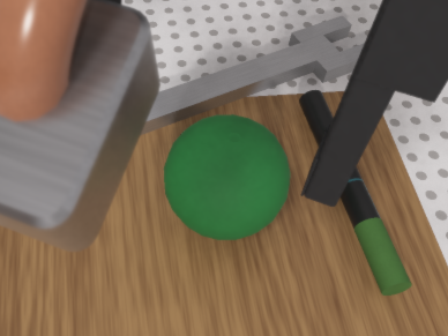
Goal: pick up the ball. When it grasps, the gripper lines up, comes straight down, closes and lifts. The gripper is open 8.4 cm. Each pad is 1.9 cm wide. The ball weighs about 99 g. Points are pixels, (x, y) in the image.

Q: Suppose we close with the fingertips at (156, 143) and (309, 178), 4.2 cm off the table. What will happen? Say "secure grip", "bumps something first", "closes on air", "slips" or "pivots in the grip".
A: secure grip
